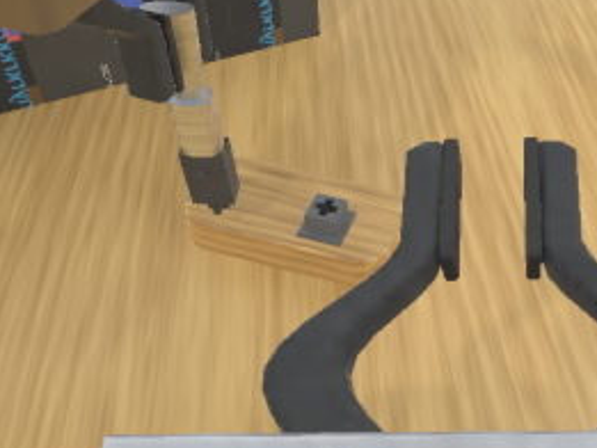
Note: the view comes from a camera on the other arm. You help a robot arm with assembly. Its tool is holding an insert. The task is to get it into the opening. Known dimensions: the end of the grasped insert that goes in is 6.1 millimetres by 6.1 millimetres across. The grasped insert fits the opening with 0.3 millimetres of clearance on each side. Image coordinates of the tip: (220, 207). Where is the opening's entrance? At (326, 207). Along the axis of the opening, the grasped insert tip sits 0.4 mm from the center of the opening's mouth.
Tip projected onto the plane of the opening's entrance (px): (220, 207)
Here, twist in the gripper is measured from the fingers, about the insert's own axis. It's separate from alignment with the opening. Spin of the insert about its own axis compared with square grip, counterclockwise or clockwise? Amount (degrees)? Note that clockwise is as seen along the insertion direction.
Unclear from this view: somewhere between 10.0° counterclockwise and 47.0° counterclockwise. A closer look or another angle would help.
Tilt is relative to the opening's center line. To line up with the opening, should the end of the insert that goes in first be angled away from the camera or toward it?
toward
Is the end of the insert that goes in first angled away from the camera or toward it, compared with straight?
away
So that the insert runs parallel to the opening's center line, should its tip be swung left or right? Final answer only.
Left
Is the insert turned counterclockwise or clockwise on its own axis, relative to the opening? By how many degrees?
Can't tell exactly from this view: somewhere between 13.0° clockwise and 24.0° counterclockwise. A closer look or another angle would help.
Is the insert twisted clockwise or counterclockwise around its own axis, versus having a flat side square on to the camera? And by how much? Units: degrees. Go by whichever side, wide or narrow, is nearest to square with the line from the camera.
Hard to tell from this view: probably between 29.0° clockwise and 8.0° counterclockwise. A closer look or another angle would help.
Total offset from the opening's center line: 30.3 mm
